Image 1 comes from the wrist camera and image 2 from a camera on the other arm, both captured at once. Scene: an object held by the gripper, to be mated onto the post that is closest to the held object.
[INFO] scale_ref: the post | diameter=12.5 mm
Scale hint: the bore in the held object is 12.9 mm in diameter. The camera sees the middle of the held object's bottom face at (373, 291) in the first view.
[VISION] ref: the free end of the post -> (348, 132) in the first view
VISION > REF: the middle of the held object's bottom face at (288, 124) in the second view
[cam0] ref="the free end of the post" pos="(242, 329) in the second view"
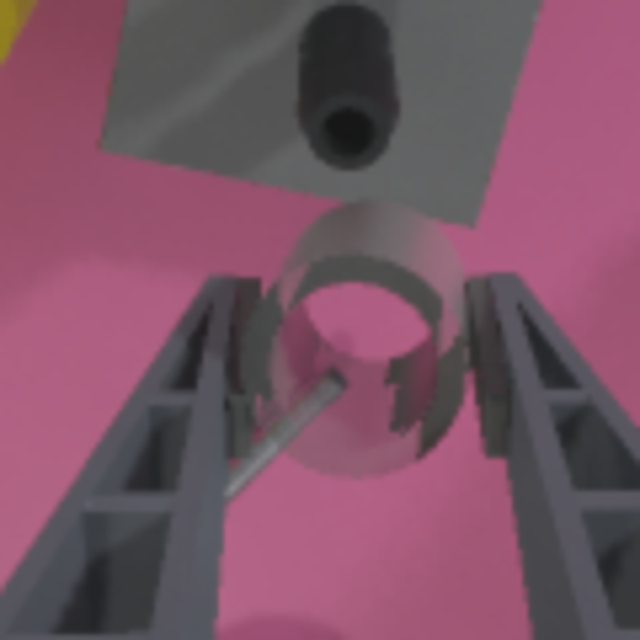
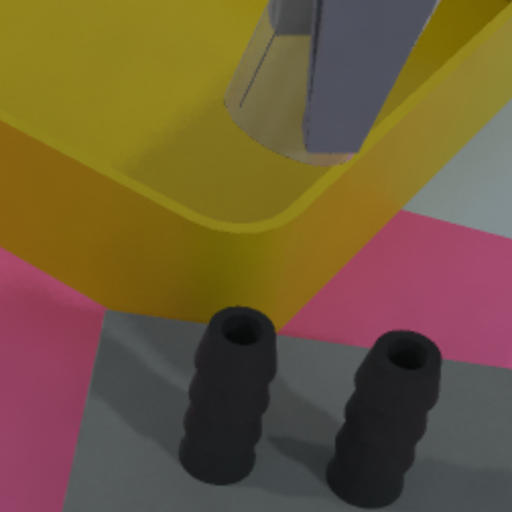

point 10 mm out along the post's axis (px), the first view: (350, 169)
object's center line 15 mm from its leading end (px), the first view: (362, 331)
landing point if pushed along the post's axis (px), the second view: (244, 338)
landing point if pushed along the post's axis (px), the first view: (364, 131)
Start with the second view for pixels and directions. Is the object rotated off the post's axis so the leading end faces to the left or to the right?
left
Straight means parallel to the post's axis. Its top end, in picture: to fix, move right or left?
left
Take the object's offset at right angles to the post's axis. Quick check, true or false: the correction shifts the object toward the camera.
False
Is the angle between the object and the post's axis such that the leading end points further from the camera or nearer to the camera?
nearer
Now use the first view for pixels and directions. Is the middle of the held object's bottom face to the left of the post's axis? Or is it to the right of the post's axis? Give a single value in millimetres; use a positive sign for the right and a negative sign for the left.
1.8
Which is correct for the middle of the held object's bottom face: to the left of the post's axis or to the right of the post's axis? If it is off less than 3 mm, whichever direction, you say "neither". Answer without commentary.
neither
